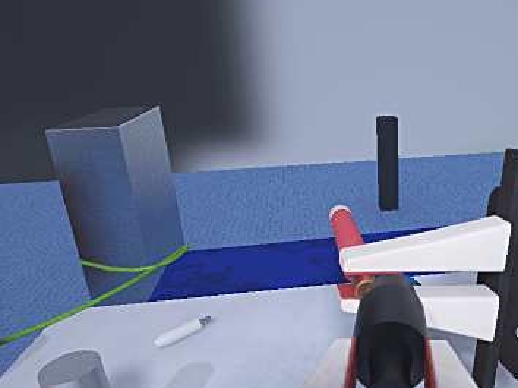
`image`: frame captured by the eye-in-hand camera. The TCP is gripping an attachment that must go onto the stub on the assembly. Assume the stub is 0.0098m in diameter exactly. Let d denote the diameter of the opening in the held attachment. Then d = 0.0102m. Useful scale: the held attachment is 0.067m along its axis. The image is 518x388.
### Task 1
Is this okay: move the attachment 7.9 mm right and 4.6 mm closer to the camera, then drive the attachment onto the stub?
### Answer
No. That move goes the wrong way. Swing the attachment's tail end 10.2° right and 4.1° farther from the camera, pivoting on its leading end. Shift the attachment 7.9 mm left and 4.6 mm closer to the camera. Then push it straight on.

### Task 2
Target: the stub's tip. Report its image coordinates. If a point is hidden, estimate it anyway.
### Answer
(367,291)

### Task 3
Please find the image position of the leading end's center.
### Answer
(390,297)

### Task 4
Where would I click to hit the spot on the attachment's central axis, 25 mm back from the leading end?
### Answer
(390,326)

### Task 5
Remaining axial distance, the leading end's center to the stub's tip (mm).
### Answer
3.3 mm

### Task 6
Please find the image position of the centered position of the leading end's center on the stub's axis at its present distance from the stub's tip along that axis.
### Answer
(368,295)

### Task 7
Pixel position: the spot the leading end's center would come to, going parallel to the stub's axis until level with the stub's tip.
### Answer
(389,293)

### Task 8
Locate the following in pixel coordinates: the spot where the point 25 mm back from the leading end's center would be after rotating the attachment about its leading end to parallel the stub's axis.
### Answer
(404,326)
